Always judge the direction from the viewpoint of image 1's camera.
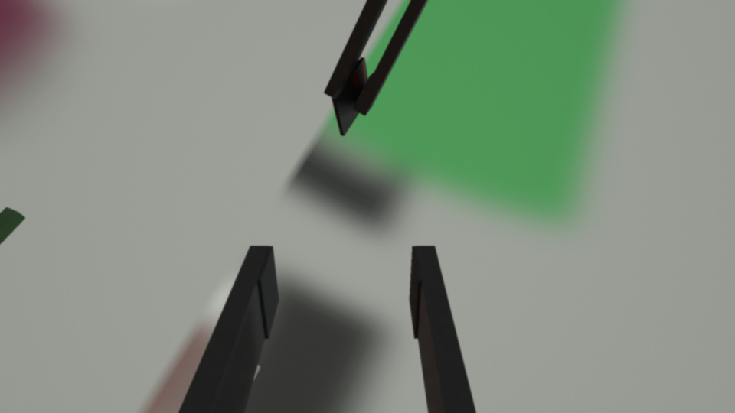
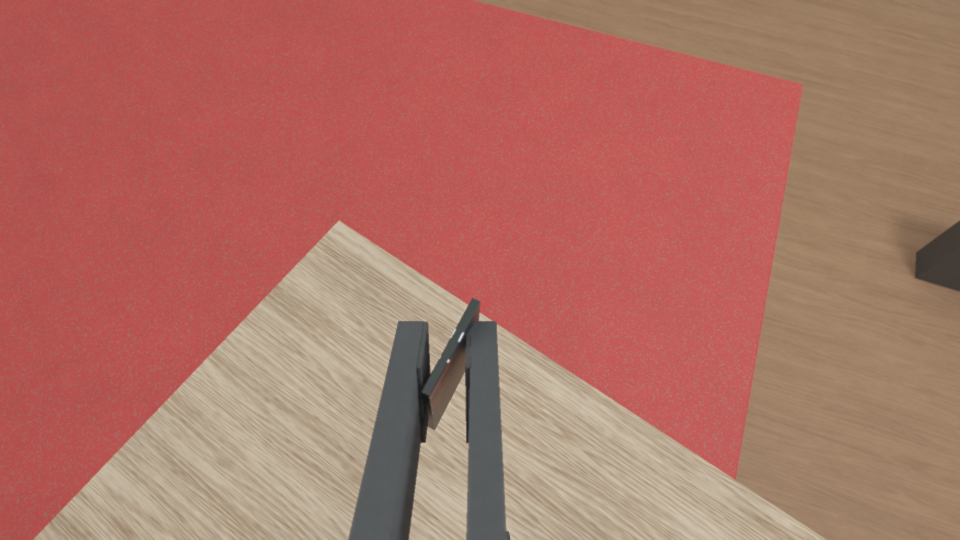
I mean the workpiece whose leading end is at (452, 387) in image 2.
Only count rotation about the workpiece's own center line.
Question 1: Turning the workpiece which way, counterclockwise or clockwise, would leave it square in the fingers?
Clockwise
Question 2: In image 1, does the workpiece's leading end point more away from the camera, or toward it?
Toward
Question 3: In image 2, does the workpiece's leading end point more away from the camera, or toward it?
Away
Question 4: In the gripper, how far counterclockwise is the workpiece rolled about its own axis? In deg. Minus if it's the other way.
25.9
